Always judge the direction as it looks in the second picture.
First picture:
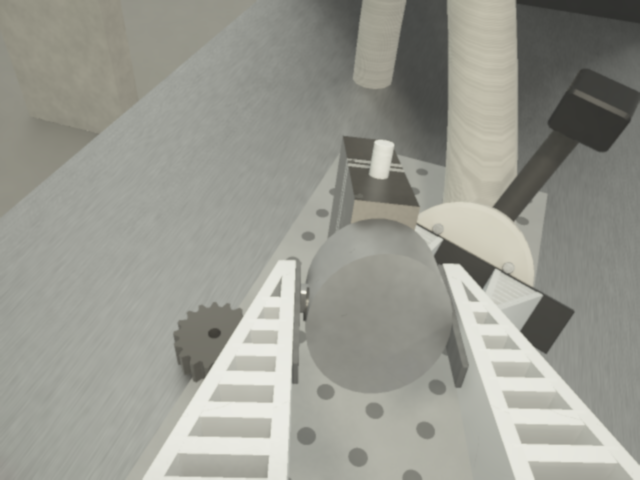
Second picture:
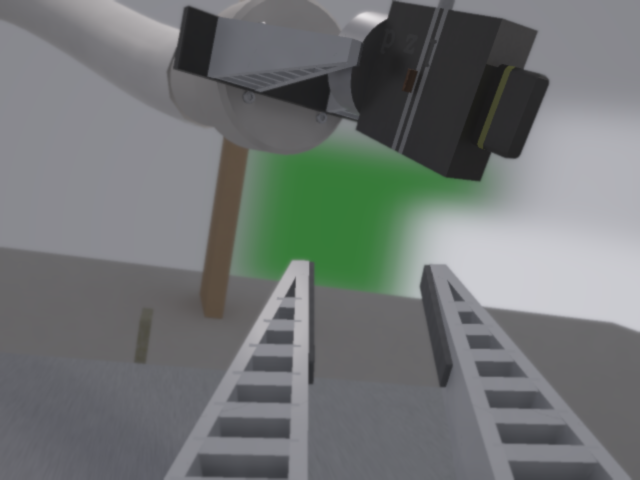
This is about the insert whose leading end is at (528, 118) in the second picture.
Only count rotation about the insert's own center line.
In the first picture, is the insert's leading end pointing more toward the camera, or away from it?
away
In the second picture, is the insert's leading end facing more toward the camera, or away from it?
toward
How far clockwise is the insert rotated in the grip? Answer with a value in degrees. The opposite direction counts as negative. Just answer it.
-5
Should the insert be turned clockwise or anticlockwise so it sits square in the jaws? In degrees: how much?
clockwise, 5°
